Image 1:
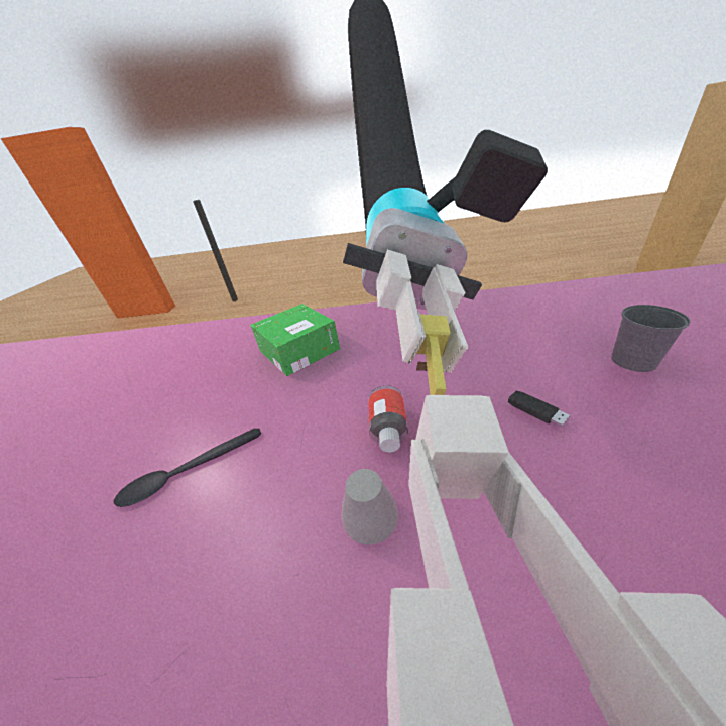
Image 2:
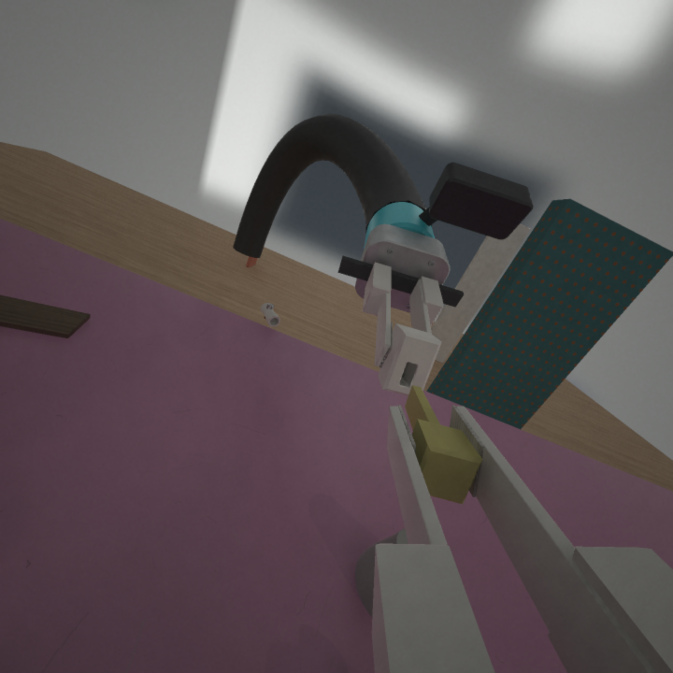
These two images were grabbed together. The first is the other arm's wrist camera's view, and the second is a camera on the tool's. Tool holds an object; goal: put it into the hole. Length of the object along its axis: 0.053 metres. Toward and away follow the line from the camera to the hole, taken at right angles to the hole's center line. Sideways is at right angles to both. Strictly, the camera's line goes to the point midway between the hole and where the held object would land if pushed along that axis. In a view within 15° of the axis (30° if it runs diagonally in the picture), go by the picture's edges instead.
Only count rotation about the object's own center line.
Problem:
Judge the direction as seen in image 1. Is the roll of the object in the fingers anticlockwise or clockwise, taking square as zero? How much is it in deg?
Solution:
14 degrees anticlockwise
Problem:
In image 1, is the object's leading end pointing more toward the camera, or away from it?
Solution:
toward
